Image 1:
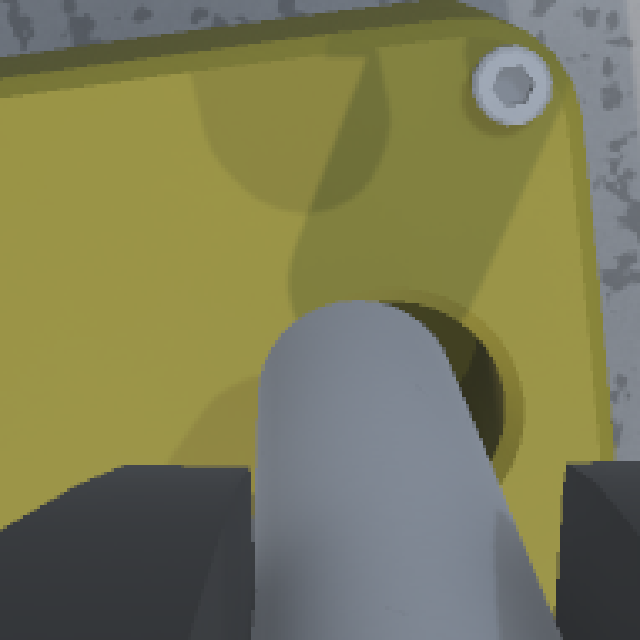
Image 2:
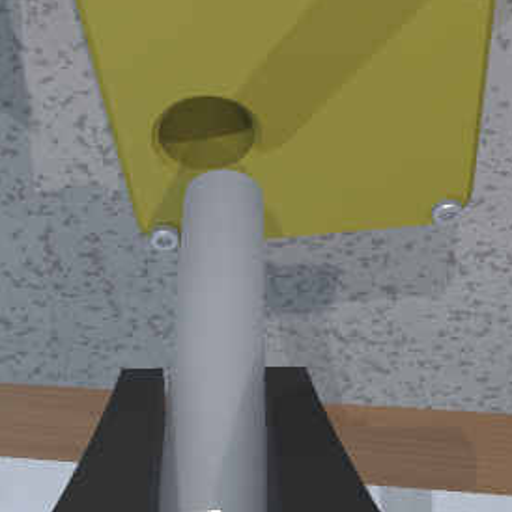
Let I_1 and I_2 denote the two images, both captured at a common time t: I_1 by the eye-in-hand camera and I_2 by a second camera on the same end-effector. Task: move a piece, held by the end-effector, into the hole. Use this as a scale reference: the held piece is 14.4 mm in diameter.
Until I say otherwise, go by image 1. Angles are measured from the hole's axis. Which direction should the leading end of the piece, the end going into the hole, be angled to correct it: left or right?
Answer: right

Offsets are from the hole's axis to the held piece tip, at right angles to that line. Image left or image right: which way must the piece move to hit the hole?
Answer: Image right

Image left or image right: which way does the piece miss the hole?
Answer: Image left

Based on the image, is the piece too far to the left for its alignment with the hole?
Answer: Yes

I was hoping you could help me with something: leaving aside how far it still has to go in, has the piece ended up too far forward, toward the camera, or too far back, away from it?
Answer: forward

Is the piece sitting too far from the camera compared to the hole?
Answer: No
